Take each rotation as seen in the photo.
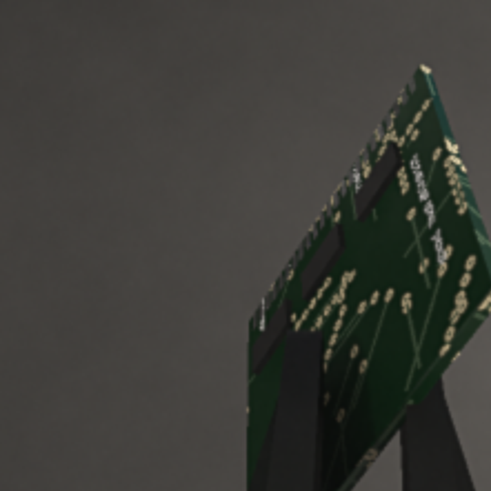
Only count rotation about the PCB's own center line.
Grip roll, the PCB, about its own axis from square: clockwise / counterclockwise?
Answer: Clockwise
